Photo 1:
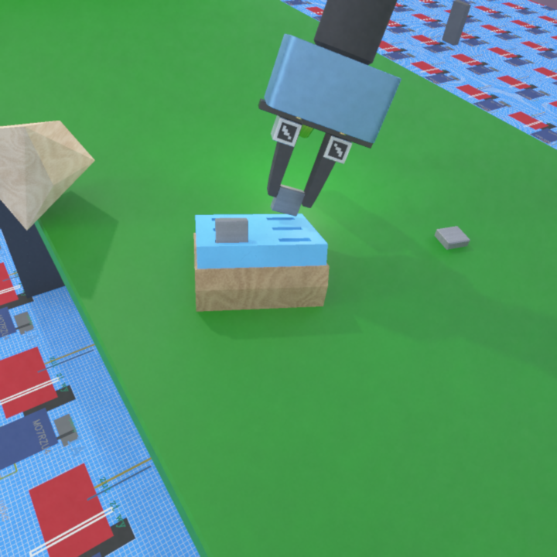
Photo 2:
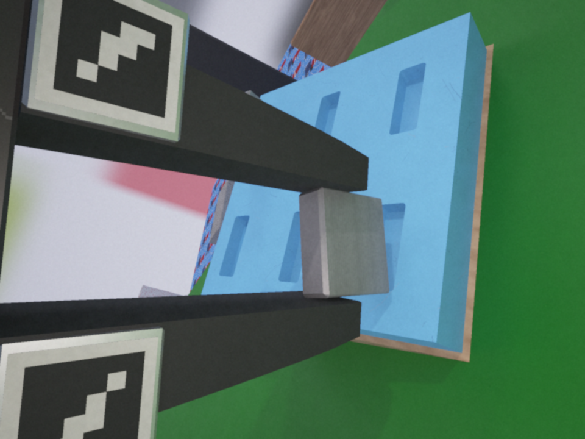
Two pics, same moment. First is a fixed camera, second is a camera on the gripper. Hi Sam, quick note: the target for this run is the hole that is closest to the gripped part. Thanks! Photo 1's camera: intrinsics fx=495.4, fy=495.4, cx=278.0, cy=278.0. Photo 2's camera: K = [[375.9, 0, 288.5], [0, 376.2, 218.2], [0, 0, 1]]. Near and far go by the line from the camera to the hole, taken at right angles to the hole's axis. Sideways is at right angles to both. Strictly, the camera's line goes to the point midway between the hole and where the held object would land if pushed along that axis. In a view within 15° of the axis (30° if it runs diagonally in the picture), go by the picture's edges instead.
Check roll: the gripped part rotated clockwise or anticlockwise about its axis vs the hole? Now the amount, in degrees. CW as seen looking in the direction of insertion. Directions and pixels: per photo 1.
anticlockwise, 5°
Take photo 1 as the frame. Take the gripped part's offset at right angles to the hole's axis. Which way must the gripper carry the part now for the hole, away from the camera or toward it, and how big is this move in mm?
Toward the camera, 0.8 mm.
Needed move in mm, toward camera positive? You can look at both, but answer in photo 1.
0.8 mm
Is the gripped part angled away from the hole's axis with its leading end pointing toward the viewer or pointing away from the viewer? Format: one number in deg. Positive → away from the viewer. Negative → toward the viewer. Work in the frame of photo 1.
+4
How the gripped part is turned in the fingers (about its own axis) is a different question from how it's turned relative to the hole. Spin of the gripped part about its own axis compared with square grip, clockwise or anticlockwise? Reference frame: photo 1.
anticlockwise
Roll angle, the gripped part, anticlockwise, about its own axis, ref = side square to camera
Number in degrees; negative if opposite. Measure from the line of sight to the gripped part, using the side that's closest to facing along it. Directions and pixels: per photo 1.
+20
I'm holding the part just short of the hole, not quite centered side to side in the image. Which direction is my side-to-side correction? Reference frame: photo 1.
Leftward.
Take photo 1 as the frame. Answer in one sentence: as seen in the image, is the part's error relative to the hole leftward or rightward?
Its error is rightward.
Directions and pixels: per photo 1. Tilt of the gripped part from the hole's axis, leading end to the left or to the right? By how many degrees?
left, 18°
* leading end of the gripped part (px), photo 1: (283, 212)
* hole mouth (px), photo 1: (280, 218)
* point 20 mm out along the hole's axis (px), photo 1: (281, 194)
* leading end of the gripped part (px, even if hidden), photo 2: (374, 246)
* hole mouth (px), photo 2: (384, 245)
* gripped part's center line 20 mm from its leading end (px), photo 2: (313, 242)
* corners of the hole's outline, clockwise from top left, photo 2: (377, 204), (406, 202), (393, 292), (363, 289)
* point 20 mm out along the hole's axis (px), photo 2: (340, 215)
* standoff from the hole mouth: 5.3 mm
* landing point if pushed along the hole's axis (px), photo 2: (385, 253)
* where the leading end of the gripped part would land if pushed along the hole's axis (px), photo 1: (283, 218)
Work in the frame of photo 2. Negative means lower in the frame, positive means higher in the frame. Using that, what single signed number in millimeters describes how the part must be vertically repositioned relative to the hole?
+1.5 mm
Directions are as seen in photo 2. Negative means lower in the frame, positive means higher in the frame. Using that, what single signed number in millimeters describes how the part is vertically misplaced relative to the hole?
-1.5 mm
